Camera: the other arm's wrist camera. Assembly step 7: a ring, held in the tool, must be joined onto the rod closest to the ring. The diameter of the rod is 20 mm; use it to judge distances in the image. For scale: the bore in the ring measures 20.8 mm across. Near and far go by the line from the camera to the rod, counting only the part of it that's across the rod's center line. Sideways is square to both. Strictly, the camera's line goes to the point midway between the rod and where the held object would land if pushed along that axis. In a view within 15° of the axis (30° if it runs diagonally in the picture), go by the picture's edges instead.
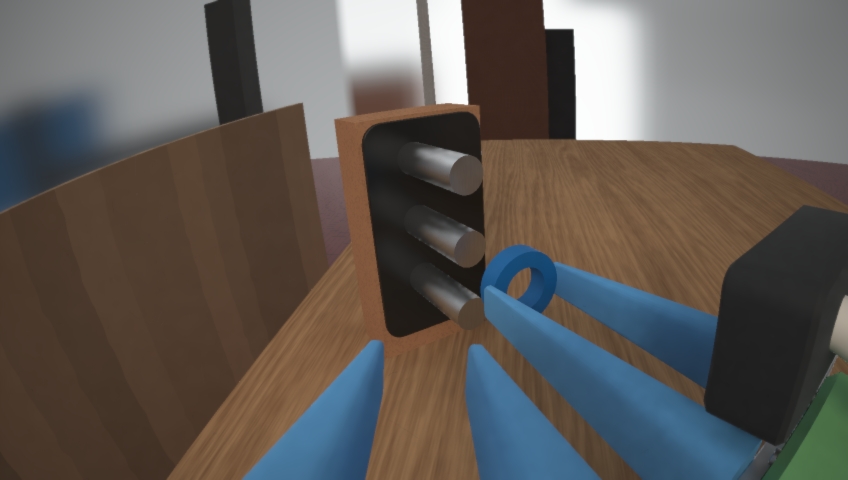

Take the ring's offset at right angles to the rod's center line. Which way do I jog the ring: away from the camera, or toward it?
toward

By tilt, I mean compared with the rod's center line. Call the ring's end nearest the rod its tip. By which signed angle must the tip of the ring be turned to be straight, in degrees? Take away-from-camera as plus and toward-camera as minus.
-5°

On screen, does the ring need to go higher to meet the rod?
Yes

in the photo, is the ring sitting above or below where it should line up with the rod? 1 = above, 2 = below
2

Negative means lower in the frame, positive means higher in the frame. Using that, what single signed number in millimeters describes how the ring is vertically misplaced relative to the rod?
-3.0 mm
